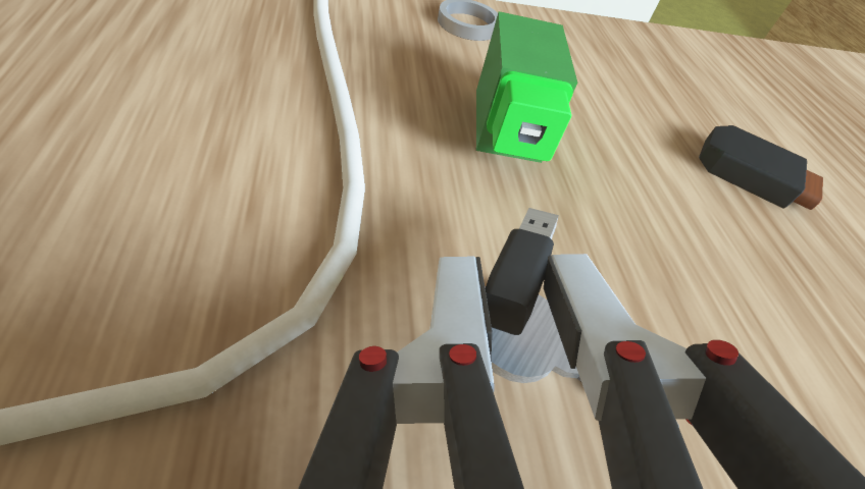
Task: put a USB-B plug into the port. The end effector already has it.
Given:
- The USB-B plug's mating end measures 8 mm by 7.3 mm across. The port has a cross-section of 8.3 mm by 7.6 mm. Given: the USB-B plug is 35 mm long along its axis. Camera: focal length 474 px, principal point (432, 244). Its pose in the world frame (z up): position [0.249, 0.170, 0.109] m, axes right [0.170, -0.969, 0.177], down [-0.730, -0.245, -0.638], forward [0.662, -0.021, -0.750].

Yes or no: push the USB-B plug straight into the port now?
No. Swing the USB-B plug's rear end 18.2° right and 10.9° farther from the camera, pivoting on its tip. Roll it 11.9° clockwise, as seen from its rear end. Then guide it straight in.

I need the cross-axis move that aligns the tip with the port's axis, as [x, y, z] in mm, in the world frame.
[0.0, 0.0, -0.1]

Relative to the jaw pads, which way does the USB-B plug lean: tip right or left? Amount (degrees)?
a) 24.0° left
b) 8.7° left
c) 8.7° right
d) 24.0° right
d
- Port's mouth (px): (531, 133)
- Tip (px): (541, 221)
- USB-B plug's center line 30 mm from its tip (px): (508, 299)
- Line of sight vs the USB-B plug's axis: 39.5°
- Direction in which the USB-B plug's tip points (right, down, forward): [0.40, -0.62, 0.67]
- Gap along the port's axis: 39.6 mm
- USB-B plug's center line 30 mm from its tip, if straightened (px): (553, 315)
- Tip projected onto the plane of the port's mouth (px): (531, 133)
